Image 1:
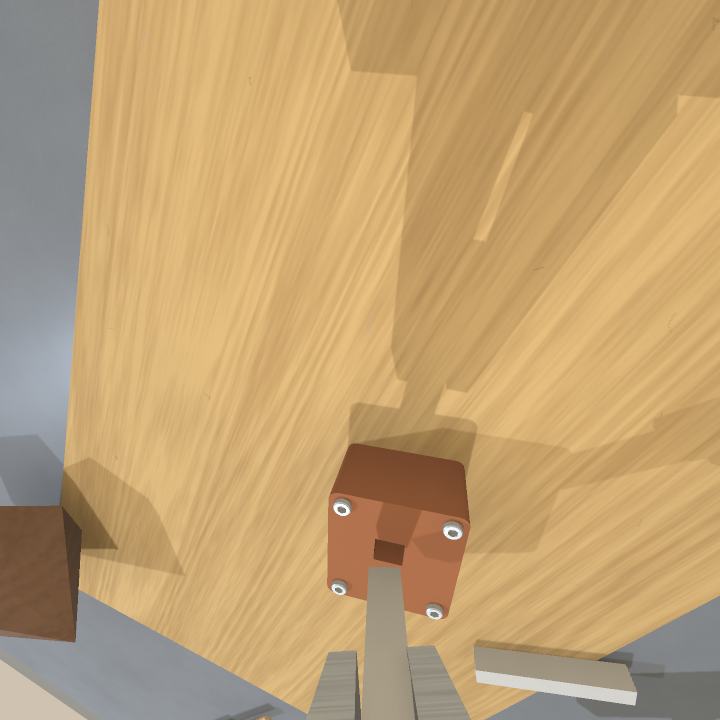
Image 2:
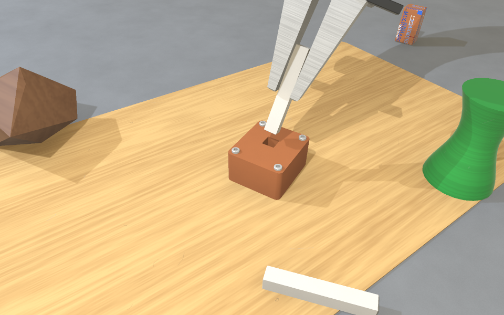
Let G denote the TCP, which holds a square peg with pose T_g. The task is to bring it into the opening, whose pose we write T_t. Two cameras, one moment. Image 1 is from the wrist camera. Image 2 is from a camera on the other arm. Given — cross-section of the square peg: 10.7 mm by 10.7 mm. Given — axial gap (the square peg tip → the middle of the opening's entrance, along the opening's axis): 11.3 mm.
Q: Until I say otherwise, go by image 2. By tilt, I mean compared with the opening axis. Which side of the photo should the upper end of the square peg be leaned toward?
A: The left.
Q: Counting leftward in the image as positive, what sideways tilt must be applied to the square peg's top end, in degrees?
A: 16.0°
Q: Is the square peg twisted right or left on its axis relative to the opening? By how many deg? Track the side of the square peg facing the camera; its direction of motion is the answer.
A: right, 6.5 deg
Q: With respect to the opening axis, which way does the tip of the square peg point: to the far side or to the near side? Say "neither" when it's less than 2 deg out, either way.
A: near side
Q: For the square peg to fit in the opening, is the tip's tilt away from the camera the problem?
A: No
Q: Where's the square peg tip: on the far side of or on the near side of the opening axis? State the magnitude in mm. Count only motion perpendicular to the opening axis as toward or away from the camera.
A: far side, 0.1 mm
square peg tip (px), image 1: [384, 581]
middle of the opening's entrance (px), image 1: [388, 552]
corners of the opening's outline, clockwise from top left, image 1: [375, 538], [405, 545], [402, 565], [373, 559]
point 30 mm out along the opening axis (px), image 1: [375, 644]
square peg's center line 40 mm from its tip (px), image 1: [387, 701]
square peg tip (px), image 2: [271, 130]
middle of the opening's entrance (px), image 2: [270, 142]
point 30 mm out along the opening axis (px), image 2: [273, 111]
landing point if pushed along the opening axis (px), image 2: [270, 141]
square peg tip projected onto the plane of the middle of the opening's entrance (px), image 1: [388, 552]
